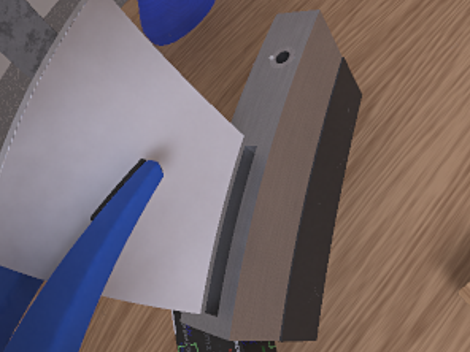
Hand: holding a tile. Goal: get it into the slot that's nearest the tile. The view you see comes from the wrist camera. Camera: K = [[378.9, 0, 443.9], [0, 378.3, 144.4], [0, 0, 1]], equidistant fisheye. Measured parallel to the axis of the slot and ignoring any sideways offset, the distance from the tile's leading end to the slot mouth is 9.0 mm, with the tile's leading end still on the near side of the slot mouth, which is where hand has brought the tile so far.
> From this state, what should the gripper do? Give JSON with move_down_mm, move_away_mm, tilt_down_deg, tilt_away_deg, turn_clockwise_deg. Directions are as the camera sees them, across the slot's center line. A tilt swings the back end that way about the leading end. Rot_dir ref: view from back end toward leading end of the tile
{"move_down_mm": 0.0, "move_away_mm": 0.0, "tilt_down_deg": 0, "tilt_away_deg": 0, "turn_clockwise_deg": 0}

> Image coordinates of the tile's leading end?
(213, 220)

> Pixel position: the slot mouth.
(228, 227)

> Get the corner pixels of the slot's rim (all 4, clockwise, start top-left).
(244, 145), (257, 146), (217, 317), (204, 312)

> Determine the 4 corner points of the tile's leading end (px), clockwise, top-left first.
(233, 135), (244, 135), (200, 314), (189, 309)

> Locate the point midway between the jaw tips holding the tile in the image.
(138, 163)

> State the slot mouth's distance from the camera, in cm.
14.3 cm

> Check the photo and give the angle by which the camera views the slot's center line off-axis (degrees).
40

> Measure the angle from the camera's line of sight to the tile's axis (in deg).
42

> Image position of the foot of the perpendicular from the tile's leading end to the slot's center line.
(213, 220)

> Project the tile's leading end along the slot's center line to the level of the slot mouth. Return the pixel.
(228, 227)
